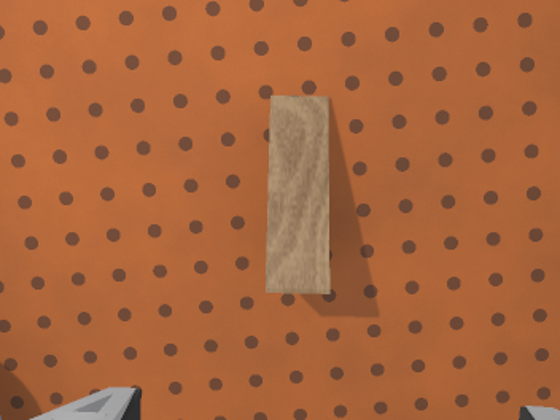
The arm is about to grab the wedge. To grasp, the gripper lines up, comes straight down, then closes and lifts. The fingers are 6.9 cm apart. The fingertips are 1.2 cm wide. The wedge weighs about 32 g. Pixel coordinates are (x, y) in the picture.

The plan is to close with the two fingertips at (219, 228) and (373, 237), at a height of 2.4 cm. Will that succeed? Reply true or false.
true
